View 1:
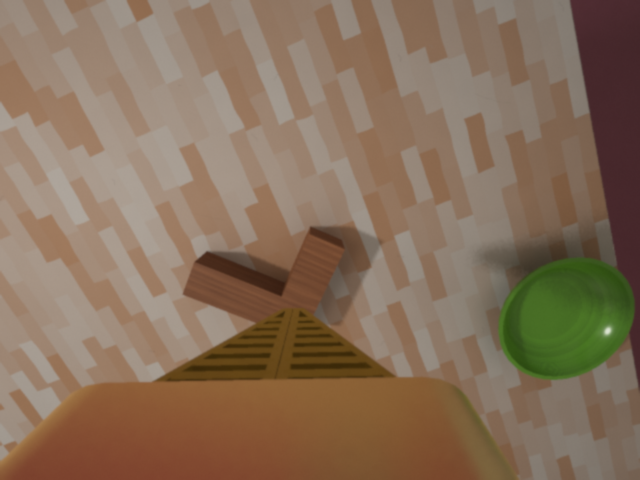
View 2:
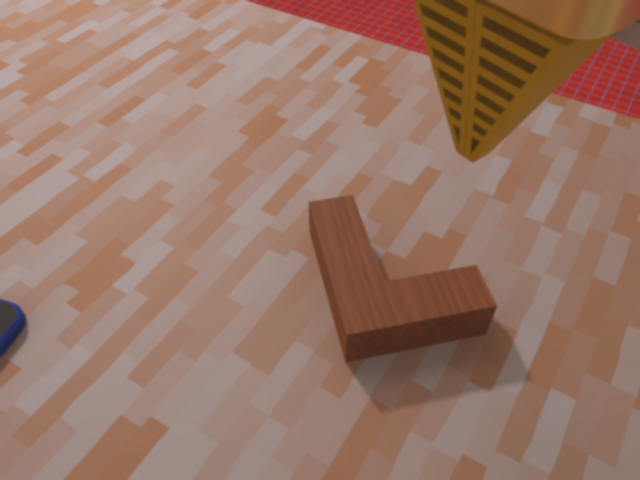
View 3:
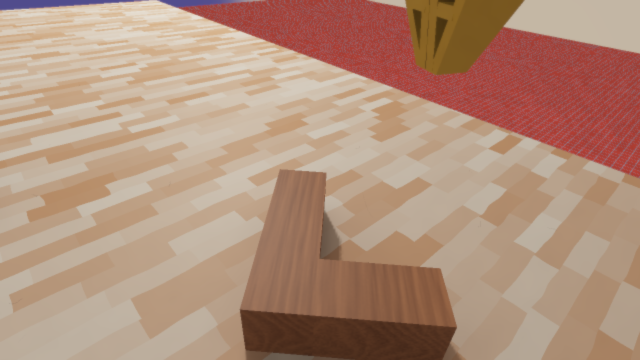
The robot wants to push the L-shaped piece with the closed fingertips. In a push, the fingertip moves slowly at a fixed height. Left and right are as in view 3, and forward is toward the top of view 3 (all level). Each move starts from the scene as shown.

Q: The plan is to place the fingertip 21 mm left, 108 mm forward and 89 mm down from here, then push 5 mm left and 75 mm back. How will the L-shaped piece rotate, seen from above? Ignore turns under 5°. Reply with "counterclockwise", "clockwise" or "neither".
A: neither

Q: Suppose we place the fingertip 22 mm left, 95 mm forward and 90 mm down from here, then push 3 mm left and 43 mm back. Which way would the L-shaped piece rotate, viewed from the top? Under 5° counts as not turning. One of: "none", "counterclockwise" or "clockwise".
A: none

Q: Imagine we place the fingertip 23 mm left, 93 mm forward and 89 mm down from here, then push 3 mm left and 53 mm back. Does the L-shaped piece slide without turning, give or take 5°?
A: Yes

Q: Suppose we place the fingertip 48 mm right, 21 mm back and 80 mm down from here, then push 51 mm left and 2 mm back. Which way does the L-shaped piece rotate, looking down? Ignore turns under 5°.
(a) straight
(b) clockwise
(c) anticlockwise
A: b

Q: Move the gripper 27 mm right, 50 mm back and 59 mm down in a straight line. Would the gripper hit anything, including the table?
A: No

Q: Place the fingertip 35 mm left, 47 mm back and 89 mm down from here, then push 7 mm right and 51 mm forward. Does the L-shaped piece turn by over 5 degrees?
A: No

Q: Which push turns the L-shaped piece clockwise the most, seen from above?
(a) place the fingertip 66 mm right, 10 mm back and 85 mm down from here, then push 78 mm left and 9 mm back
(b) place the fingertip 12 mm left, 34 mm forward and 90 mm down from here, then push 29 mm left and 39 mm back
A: (a)
